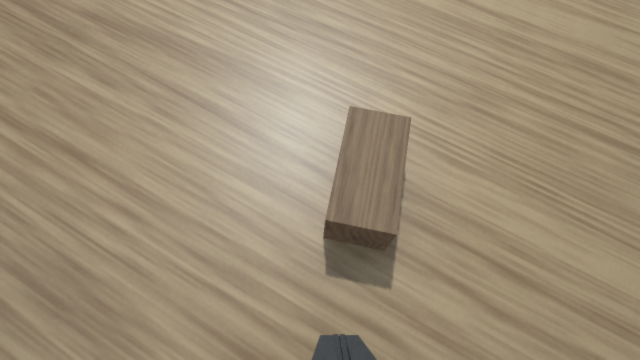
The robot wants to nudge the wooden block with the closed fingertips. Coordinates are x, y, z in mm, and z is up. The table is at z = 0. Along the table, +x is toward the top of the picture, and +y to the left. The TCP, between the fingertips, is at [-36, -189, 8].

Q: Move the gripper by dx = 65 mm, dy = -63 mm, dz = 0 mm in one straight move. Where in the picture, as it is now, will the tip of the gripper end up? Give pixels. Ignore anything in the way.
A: [481, 178]

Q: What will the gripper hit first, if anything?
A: Nothing

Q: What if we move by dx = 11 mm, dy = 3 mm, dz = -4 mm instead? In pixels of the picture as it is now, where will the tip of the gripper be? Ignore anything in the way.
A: [328, 310]
